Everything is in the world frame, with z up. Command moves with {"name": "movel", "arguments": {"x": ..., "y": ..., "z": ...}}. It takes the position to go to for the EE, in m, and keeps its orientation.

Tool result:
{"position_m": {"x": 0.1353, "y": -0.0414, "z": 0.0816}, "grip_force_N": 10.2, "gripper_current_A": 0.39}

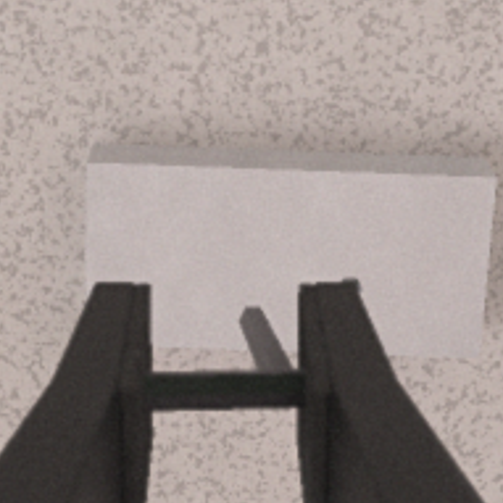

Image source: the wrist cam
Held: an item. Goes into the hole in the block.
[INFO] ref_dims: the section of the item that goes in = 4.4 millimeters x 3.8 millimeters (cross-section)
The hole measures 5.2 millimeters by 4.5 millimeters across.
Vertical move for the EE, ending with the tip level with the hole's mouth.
{"name": "movel", "arguments": {"x": 0.1353, "y": -0.0414, "z": 0.0394}}
